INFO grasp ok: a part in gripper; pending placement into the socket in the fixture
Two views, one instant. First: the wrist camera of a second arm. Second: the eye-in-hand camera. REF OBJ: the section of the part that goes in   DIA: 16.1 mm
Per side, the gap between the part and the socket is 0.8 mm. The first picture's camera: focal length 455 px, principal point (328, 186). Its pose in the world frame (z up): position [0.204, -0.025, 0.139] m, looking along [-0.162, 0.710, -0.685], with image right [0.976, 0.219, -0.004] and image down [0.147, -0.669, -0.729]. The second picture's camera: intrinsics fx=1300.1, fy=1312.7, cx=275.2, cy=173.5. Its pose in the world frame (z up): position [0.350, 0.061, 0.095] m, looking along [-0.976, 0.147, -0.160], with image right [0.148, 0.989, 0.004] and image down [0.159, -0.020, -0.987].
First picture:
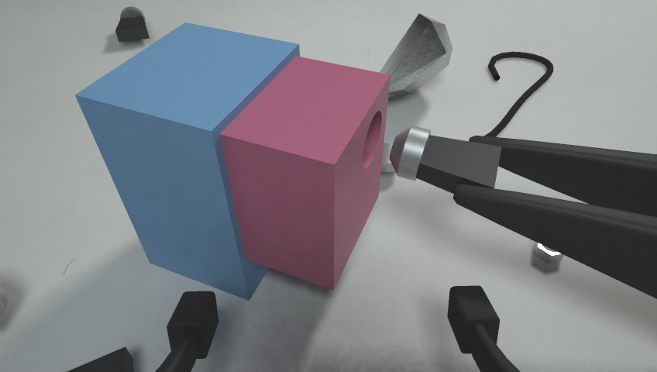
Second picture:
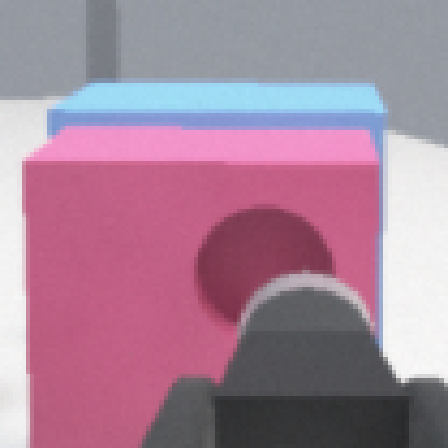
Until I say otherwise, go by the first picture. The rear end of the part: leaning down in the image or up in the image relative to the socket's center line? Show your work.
Tip at (393, 147)
30 mm back along its center line: (491, 175)
If it were straight, that would be at (492, 171)
The difference has a component of 4.0 px down in the image
At about 3.45 px/mm, that's 4.0 / 3.45 = 1.2 mm
Its rear end leans asin(1.2 / 30) = 2° that way, so its tip points up in the image
Answer: down
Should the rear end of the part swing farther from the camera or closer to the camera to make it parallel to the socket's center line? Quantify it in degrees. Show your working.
If it were straight, the part would be seen about 80° from end-on
It's seen about 84° from end-on
Its rear end leans 84 - 80 = 4° farther from the camera, so its tip points closer to the camera
Answer: 4 degrees closer
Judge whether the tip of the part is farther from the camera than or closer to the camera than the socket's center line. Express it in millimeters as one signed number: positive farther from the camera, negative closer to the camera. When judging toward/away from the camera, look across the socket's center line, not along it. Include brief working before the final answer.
The first picture: tip at (393, 147), socket at (372, 140)
The second picture: tip at (304, 327), socket at (264, 276)
Let g be the gap along the axis, d the offset away from the first picture's camera, and s the offset downward in the first picture
s ≈ 0.6 mm
In the first picture it looks 6.7 mm out along the axis: 0.98 g + 0.22 d = 6.7
In the second picture it looks 5.7 mm across the axis (right is positive): 0.86 d - 0.52 s = 5.7
Solving: g = 5.3 mm, d = 7.0 mm
Answer: 7.0
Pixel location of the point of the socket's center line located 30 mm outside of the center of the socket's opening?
(474, 165)
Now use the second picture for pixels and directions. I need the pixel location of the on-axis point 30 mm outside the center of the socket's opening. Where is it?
(255, 347)
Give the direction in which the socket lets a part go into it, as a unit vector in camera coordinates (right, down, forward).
[0.02, -0.16, 0.99]
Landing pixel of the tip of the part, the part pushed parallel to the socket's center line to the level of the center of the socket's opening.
(304, 315)
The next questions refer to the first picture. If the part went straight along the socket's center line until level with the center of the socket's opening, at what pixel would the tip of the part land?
(376, 143)
